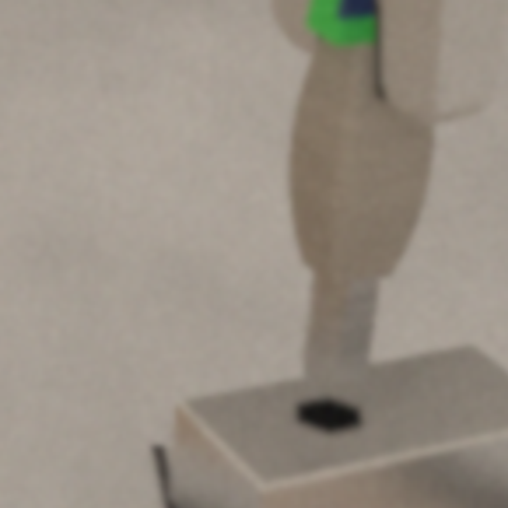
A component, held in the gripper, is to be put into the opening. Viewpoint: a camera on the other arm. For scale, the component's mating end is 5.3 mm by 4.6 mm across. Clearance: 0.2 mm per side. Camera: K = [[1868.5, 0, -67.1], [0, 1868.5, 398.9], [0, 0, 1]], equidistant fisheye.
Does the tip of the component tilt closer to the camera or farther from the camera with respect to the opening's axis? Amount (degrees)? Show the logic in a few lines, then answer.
Tip at [333, 369]
20 mm back along its center line: [365, 112]
If it were straight, that would be at [361, 110]
The difference has a component of 1.1 px closer to the camera
At about 4.97 px/mm, that's 1.1 / 4.97 = 0.2 mm
Its back end leans asin(0.2 / 20) = 1° that way, so its tip points farther from the camera
Final answer: farther, 1°

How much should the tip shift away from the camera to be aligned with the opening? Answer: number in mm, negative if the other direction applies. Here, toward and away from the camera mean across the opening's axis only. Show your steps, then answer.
Tip at [333, 369], opening at [328, 415]
Gap along the axis ≈ 4.9 mm
Pushed straight in, it lands at [326, 427]
Its miss has a component of 12.9 px closer to the camera
Scale that way ≈ 6.59 px/mm
Offset = 12.9 / 6.59 = 2.0 mm
Final answer: 2.0
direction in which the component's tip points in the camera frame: [-0.01, 0.86, 0.50]
